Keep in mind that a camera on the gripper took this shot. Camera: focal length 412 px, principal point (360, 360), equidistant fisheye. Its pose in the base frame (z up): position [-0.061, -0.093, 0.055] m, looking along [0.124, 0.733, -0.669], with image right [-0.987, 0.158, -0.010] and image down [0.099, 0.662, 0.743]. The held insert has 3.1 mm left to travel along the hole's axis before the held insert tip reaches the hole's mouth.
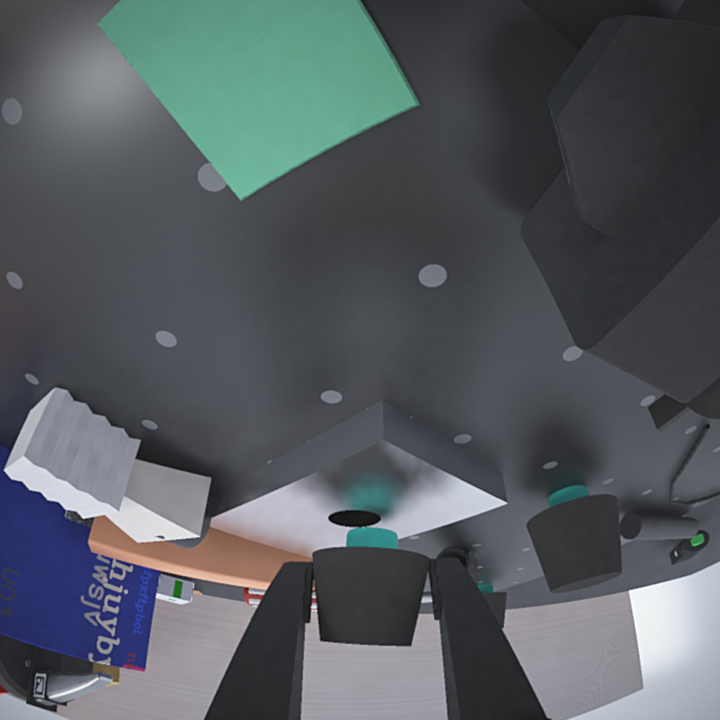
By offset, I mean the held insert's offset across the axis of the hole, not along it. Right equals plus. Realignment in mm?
-6 mm
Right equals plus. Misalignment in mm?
6 mm
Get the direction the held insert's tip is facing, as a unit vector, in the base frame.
[-0.06, -0.04, -1.00]
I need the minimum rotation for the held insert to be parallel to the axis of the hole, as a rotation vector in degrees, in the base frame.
[2, -4, 0]
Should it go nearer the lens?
Yes
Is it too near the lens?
No
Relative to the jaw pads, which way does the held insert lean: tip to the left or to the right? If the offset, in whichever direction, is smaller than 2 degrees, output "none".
right
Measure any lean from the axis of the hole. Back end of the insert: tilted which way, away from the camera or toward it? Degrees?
Away from the camera, 2.7°
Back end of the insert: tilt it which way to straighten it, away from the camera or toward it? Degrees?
Toward the camera, 2.7°
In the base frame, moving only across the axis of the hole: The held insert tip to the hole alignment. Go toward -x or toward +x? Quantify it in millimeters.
+x, 5 mm
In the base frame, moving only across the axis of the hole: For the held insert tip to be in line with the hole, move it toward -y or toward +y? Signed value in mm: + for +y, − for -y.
-6
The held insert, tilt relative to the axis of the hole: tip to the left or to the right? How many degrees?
right, 3.2 degrees
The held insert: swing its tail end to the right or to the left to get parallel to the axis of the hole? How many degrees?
right, 3.2 degrees
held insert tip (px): (372, 533)
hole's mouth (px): (354, 519)
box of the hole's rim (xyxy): [327, 509, 380, 527]
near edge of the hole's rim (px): (353, 509)
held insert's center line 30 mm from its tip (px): (366, 627)
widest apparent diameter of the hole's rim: 53 px
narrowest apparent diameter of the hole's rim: 18 px
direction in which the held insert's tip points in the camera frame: [0.07, -0.77, 0.63]
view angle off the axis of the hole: 70.1 degrees
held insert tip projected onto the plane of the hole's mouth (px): (372, 524)
